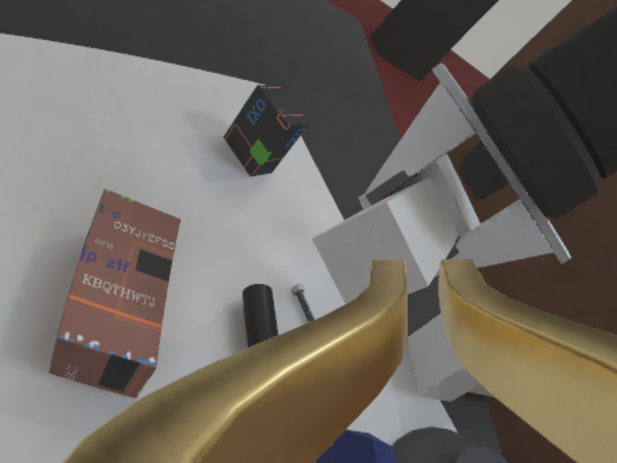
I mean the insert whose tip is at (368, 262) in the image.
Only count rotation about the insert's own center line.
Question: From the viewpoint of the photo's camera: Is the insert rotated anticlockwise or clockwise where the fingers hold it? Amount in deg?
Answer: Clockwise, 9°
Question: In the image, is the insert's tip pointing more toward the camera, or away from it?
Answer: Toward
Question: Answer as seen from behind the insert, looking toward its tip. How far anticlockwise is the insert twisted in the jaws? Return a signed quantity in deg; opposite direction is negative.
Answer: 9
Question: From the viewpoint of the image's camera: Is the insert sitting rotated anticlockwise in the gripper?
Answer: No
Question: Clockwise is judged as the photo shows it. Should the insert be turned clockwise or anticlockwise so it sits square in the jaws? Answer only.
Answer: Anticlockwise
